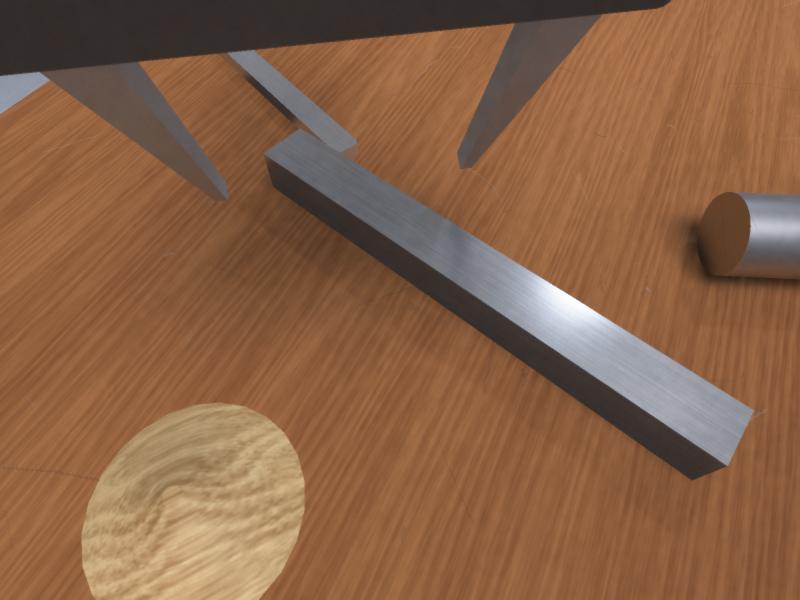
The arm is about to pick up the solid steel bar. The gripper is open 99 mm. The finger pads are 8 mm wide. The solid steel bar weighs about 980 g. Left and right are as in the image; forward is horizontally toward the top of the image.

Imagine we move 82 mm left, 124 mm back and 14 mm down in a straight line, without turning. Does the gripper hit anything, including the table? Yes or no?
No
